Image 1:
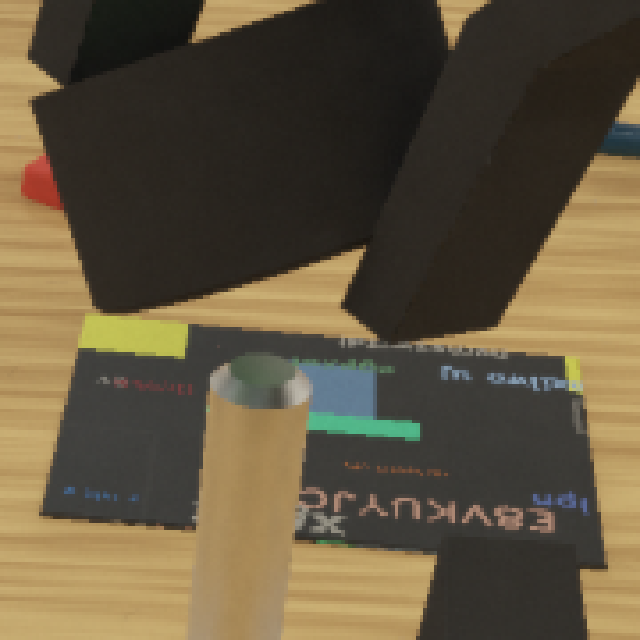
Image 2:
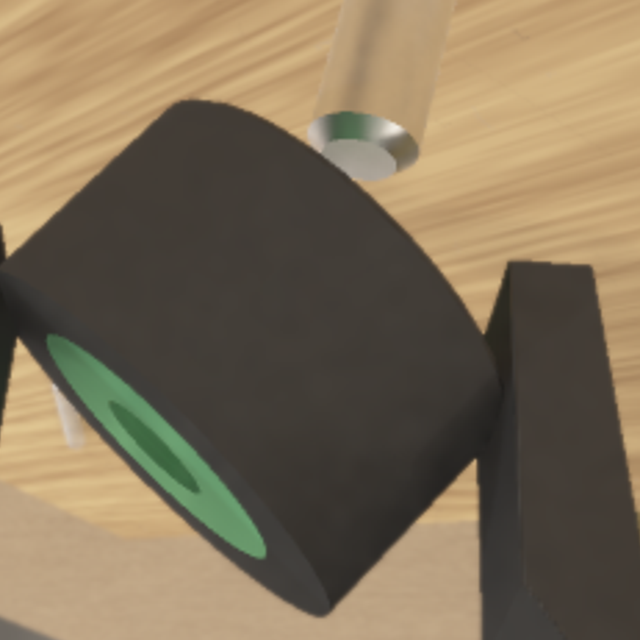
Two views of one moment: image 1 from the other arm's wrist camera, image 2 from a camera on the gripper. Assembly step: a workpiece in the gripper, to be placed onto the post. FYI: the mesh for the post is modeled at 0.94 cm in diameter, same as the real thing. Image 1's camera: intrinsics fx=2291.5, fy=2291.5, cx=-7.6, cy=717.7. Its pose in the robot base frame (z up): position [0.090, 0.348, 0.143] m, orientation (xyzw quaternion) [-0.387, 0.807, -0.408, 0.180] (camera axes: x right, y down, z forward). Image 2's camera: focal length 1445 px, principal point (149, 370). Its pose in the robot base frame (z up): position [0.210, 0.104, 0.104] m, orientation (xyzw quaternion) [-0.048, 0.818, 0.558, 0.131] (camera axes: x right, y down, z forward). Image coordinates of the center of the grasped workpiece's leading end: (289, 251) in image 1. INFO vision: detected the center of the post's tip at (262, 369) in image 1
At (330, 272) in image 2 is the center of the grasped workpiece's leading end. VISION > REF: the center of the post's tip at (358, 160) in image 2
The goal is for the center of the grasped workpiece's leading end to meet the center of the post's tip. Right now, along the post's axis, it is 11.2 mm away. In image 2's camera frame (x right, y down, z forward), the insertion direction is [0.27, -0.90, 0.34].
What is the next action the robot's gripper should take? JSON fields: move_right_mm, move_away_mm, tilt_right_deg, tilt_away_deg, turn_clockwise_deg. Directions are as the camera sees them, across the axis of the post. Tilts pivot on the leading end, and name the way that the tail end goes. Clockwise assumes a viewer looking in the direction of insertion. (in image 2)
{"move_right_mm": 0.0, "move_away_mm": 1.7, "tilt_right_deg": 29, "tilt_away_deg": -4, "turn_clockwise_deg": 0}

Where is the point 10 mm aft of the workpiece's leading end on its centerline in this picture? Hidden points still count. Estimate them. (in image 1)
(256, 141)

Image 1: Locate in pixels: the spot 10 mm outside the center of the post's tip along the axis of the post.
(273, 269)

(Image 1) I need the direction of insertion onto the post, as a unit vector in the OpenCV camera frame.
[-0.03, 0.80, 0.60]

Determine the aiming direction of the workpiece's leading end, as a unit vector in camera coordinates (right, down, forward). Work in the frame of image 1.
[0.31, 0.92, 0.24]

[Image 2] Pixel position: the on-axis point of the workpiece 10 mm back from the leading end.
(242, 359)

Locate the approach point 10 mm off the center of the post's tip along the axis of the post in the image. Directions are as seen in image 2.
(331, 267)

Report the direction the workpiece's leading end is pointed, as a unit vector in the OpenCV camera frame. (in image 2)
[0.70, -0.69, 0.19]

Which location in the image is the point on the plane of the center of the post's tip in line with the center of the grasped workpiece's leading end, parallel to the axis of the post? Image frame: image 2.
(361, 150)

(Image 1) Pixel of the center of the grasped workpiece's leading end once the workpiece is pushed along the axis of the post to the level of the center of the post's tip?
(276, 364)

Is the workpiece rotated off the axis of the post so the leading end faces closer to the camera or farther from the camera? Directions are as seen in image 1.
Closer
